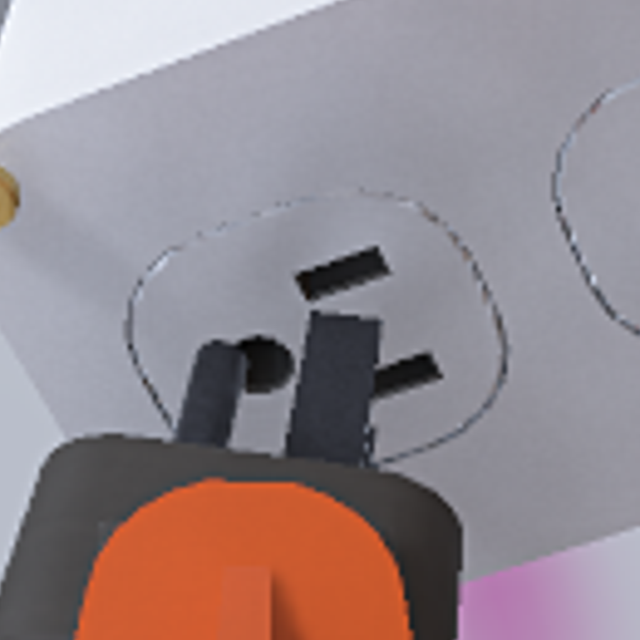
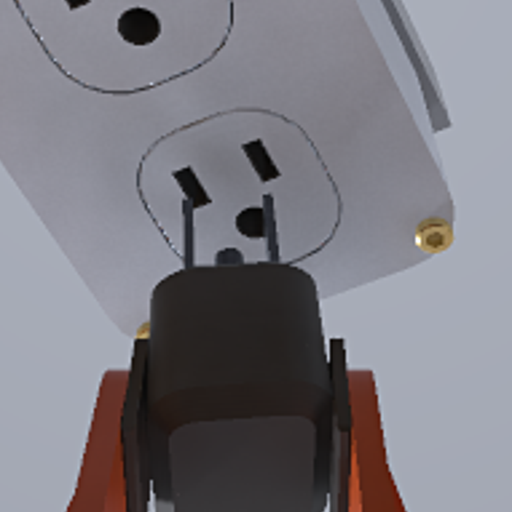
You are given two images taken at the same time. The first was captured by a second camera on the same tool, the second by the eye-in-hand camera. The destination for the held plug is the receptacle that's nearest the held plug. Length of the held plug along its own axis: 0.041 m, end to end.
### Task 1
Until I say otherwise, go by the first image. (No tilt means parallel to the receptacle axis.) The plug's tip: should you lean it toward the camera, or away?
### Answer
away
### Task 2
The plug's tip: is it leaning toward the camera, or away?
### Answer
toward
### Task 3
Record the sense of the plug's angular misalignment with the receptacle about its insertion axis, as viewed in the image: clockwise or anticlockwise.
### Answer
clockwise
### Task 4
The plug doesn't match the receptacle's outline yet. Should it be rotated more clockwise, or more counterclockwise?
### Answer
It should be rotated more counterclockwise.
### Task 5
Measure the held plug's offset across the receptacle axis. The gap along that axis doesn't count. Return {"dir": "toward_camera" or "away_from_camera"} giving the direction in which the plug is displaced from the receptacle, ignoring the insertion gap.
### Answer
{"dir": "toward_camera"}
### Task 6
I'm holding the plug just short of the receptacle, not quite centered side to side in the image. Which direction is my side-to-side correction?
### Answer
Rightward.
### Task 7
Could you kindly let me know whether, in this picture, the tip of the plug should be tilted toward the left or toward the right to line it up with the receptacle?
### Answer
The tip should be tilted toward the left.
